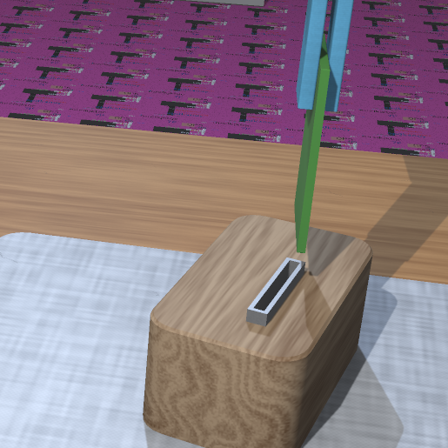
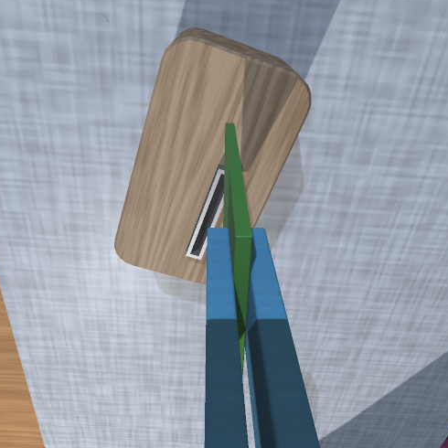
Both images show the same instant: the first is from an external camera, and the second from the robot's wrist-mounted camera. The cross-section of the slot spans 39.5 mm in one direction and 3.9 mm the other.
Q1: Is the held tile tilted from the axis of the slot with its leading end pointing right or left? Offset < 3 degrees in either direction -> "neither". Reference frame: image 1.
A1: neither
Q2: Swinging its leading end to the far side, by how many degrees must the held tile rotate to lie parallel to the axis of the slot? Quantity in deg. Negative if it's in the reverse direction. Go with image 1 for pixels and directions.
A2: 0
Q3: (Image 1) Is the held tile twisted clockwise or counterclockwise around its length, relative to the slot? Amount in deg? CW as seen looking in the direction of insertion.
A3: 19 degrees counterclockwise
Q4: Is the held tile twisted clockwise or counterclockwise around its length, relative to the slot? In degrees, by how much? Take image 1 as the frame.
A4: 19 degrees counterclockwise
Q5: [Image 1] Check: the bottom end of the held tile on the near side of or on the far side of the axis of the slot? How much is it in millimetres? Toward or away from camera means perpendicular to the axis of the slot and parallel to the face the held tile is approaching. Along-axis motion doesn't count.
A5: 23.2 mm to the far side
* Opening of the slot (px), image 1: [277, 284]
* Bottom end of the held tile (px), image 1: [299, 228]
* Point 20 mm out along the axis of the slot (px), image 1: [283, 233]
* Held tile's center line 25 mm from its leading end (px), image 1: [307, 164]
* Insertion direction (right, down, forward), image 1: [-0.02, 0.89, 0.45]
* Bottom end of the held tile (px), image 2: [228, 177]
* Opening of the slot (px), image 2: [209, 217]
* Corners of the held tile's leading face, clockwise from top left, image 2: [225, 122], [234, 122], [230, 224], [223, 224]
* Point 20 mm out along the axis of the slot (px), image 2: [208, 245]
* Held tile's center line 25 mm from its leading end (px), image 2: [231, 213]
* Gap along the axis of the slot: 11.2 mm
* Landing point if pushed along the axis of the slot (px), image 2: [227, 165]
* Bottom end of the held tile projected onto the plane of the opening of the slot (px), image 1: [295, 256]
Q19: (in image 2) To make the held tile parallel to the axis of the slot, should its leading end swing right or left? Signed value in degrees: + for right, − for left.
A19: 0
